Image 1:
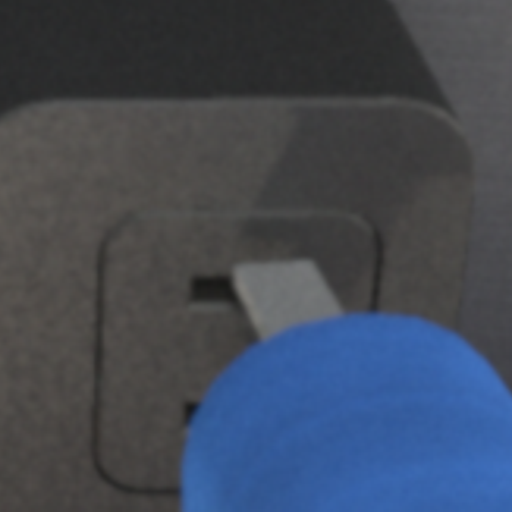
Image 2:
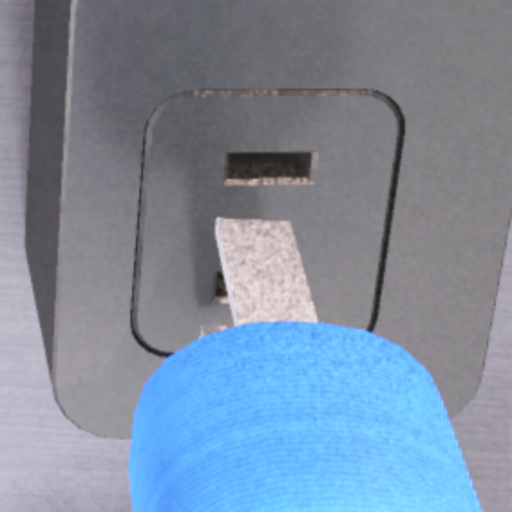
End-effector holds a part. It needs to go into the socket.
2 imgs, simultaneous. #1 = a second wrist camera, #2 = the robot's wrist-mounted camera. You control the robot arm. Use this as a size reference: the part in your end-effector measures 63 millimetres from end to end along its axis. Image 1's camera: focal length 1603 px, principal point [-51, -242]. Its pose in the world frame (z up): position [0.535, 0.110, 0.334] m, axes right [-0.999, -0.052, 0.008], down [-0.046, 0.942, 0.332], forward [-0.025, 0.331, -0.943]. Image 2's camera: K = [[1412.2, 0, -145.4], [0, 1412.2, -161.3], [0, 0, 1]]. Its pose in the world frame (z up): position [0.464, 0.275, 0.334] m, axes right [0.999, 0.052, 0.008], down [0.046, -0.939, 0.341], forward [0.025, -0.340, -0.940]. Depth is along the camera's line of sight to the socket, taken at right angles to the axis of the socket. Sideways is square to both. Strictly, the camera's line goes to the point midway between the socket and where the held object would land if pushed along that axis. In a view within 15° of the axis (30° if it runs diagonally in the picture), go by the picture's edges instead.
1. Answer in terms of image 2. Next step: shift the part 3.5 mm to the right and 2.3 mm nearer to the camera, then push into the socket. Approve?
No. Swing the part's rear end 8 deg to the right and 4 deg nearer to the camera, pivoting on its tip. Then make that move, and push it straight in.
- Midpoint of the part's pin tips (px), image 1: [268, 340]
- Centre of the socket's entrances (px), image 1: [234, 356]
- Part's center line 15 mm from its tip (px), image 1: [329, 458]
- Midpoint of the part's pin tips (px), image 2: [243, 277]
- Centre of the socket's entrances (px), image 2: [264, 228]
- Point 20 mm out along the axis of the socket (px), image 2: [336, 383]
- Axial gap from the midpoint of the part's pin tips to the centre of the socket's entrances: 2.3 mm
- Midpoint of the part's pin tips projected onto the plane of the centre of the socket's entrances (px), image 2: [236, 261]
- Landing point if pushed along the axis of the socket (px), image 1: [263, 321]
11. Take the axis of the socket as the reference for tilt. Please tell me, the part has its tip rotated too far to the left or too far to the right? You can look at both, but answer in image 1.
Too far to the left.
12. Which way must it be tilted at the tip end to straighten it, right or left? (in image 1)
right
